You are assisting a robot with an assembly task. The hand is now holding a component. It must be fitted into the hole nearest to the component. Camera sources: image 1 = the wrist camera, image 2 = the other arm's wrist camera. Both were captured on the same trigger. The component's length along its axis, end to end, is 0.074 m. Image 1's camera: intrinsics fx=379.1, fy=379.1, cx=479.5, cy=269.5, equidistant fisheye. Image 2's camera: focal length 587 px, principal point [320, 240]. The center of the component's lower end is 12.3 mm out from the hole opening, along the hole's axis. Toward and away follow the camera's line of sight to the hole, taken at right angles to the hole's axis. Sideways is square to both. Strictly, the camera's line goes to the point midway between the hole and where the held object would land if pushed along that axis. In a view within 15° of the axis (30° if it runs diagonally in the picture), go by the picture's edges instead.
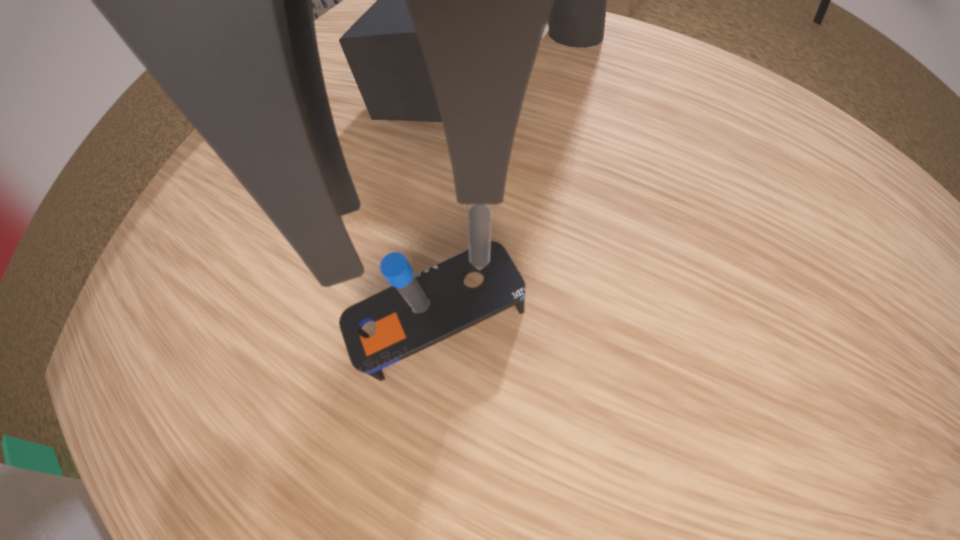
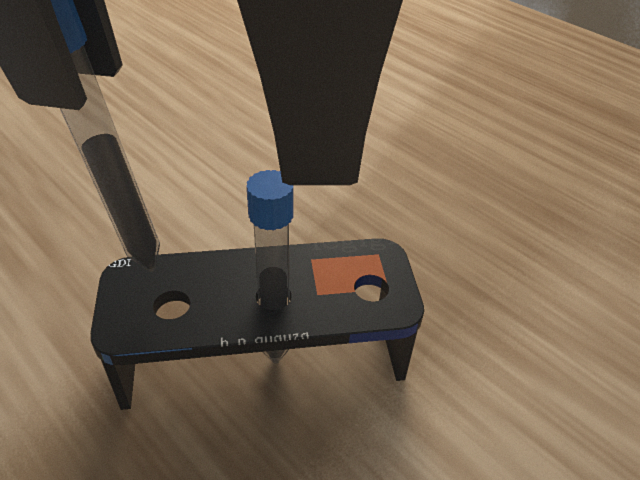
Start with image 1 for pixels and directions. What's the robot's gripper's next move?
Swing the component's tail end 7° left, pivoting on its tip. Move the component 4.2 mm left and 2.0 mm farther from the camera. Then push it straight in.
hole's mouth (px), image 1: [472, 277]
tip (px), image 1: [479, 267]
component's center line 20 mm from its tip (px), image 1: [479, 243]
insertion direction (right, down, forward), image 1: [0.11, 0.44, 0.89]
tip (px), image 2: [151, 268]
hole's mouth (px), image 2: [171, 304]
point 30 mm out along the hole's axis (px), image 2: [154, 226]
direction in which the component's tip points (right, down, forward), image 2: [0.08, 0.71, 0.70]
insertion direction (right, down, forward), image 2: [-0.03, 0.71, 0.70]
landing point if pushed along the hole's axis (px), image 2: [158, 297]
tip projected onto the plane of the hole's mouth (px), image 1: [482, 278]

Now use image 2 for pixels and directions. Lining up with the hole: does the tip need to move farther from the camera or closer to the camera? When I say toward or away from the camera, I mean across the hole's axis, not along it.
closer

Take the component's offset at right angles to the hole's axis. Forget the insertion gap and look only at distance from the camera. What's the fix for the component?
Move it toward the camera.
